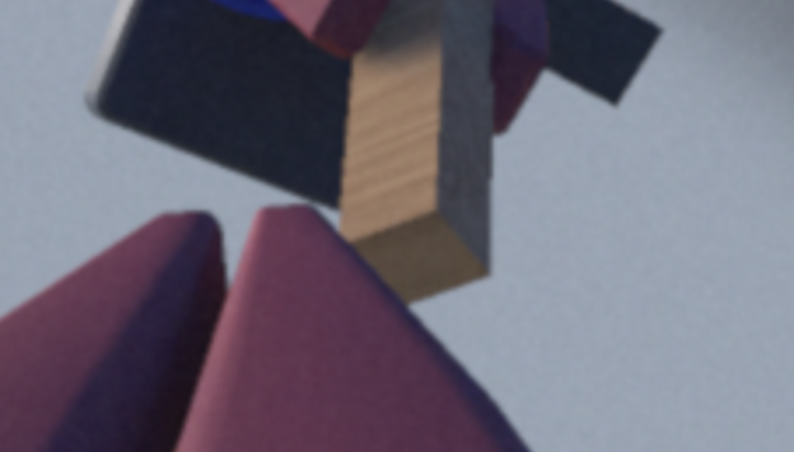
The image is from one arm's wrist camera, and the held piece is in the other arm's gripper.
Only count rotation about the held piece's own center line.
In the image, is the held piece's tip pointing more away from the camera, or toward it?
toward
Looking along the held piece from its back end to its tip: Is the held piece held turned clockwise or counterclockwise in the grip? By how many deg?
counterclockwise, 27 degrees
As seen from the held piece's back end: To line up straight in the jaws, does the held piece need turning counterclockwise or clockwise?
clockwise
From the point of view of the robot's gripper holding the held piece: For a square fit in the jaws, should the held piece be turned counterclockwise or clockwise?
clockwise
